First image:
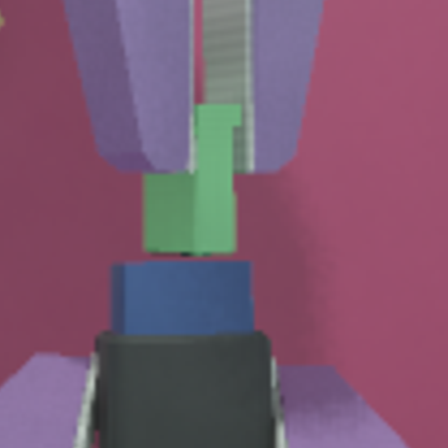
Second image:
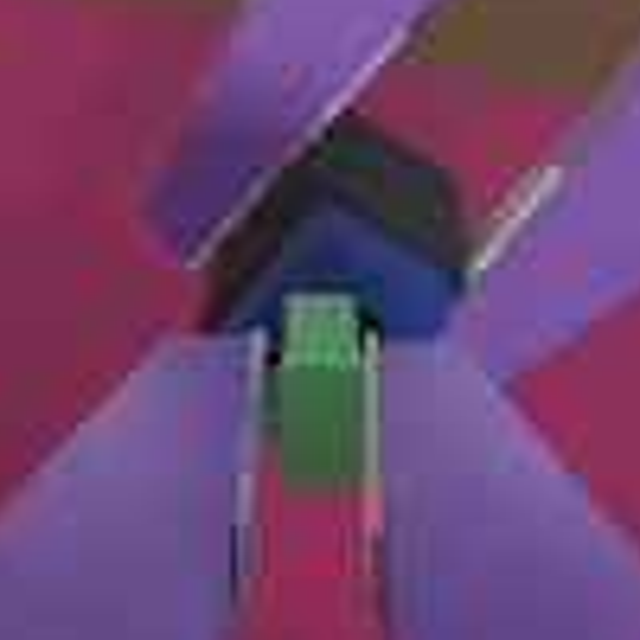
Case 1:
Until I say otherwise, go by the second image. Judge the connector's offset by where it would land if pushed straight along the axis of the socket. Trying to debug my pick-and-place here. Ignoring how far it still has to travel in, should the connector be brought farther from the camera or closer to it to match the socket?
Farther
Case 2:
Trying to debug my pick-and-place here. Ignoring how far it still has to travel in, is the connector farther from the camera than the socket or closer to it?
Closer
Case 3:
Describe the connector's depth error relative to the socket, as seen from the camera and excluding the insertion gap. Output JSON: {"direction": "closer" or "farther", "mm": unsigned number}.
{"direction": "closer", "mm": 1}
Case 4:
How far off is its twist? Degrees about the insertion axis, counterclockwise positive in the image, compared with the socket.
+33
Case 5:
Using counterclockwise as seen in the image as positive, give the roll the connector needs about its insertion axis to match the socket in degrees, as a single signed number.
-33
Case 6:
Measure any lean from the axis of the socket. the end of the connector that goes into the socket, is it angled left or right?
left
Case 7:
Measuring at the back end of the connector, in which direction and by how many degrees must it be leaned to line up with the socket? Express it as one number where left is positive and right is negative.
+3°
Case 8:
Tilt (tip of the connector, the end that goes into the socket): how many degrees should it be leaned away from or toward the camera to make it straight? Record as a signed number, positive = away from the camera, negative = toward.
-5°
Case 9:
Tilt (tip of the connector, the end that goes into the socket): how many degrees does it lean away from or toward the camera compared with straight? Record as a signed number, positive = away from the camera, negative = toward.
5°
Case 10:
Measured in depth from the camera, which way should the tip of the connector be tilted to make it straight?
Toward the camera
